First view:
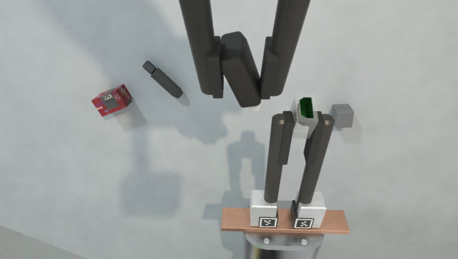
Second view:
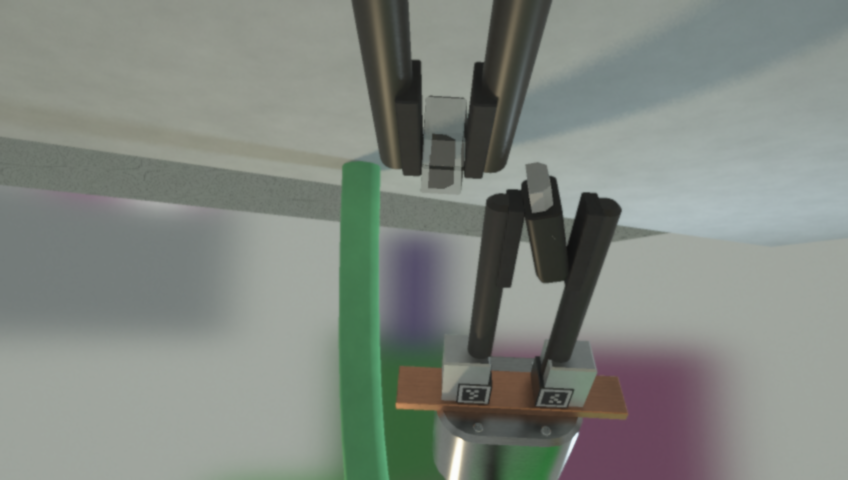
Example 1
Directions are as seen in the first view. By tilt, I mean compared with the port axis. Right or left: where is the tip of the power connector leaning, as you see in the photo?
right
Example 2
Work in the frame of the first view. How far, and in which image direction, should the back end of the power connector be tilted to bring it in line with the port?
16.7° to the right
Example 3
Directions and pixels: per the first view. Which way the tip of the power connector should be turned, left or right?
It should be turned to the left.
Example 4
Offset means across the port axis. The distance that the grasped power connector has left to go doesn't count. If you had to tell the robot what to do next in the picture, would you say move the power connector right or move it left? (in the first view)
I'd say move it right.
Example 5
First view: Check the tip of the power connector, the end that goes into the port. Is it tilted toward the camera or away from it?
Away from it
